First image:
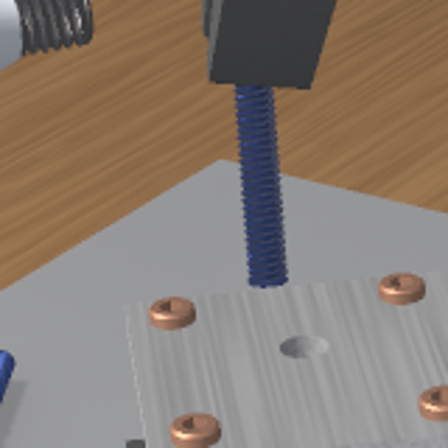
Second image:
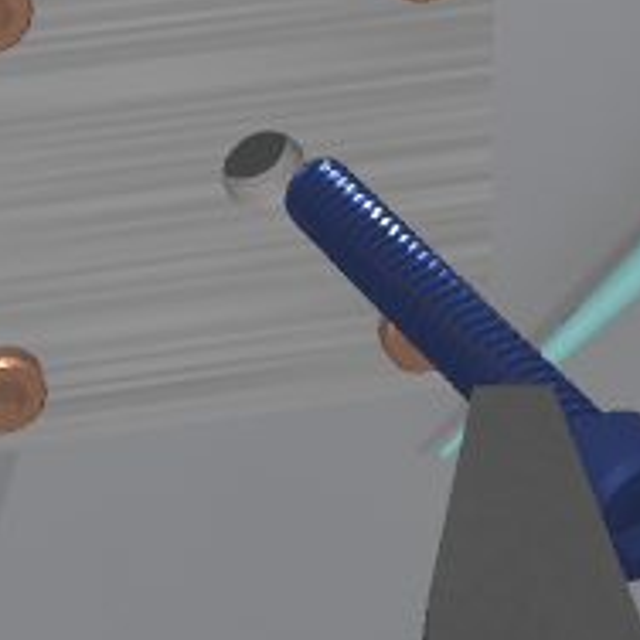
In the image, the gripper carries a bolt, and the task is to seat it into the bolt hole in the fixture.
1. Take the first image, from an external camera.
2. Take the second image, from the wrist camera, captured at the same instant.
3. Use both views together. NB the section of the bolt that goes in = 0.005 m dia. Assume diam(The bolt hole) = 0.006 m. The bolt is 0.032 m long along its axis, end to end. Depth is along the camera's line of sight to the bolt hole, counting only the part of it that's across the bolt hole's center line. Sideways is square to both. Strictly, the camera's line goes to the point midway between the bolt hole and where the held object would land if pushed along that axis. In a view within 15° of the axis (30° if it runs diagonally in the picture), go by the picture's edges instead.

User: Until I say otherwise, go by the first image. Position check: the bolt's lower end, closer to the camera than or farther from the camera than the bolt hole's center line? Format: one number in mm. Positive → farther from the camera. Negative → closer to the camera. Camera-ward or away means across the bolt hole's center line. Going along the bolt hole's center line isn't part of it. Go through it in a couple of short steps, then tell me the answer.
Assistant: The first image: tip at (268, 282), bolt hole at (304, 346)
The second image: tip at (315, 190), bolt hole at (264, 170)
Let g be the gap along the axis, d the offset away from the first image's camera, and s the offset to the right in the first image
s ≈ -3.8 mm
In the first image it looks 7.8 mm out along the axis: 0.89 g + 0.46 d = 7.8
In the second image it looks 2.2 mm across the axis (right is positive): 0.85 d - 0.53 s = 2.2
Solving: g = 8.7 mm, d = 0.2 mm
Answer: +0.2
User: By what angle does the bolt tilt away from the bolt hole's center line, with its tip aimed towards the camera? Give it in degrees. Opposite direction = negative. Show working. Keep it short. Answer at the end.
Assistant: Tip at (268, 282)
20 mm back along its center line: (256, 118)
If it were straight, that would be at (257, 128)
The difference has a component of 13.9 px farther from the camera
At about 3.34 px/mm, that's 13.9 / 3.34 = 4.2 mm
Its back end leans asin(4.2 / 20) = 12° that way, so its tip points closer to the camera
Answer: +12
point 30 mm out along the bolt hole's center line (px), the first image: (289, 116)
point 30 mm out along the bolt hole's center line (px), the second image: (436, 467)
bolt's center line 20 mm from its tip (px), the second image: (505, 379)
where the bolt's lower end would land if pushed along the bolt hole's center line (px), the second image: (272, 120)
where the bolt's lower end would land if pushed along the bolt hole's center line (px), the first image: (272, 347)
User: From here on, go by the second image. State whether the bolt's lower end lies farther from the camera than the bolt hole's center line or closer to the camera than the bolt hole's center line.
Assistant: closer
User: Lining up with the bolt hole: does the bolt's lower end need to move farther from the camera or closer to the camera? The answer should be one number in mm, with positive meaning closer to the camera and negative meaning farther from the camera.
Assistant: -3.1
